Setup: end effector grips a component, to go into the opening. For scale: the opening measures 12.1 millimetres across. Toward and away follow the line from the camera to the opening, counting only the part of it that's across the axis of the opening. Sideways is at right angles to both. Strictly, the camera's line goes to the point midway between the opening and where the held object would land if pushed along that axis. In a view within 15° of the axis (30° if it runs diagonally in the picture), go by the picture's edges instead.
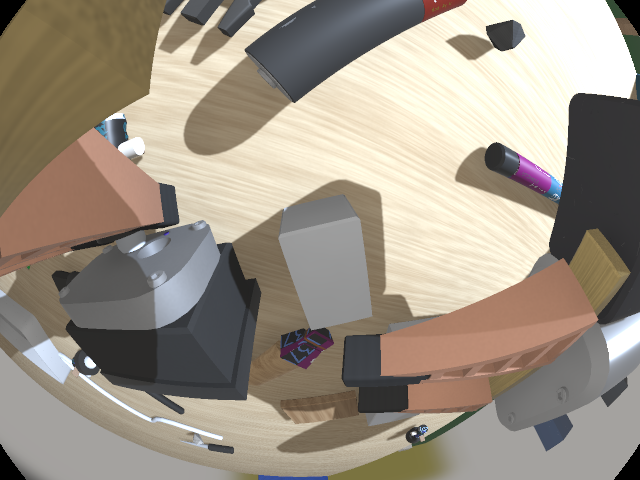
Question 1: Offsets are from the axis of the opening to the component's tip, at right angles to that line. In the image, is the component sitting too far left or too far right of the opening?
Left

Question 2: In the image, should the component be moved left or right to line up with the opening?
Right

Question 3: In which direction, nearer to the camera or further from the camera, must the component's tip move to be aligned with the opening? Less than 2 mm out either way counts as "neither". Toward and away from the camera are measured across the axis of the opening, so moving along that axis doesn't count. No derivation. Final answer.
nearer

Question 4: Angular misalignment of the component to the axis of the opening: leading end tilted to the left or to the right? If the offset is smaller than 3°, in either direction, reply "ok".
left

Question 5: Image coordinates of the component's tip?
[133, 247]

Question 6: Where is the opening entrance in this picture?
[153, 247]

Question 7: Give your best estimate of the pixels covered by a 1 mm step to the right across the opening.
3.2

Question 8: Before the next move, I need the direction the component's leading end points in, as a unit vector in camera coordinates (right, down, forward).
[0.09, 0.91, 0.39]

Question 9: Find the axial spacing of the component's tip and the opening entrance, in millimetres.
0.6

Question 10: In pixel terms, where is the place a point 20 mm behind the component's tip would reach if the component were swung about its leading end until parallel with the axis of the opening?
[110, 190]

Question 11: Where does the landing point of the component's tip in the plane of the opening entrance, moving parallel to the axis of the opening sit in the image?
[134, 248]
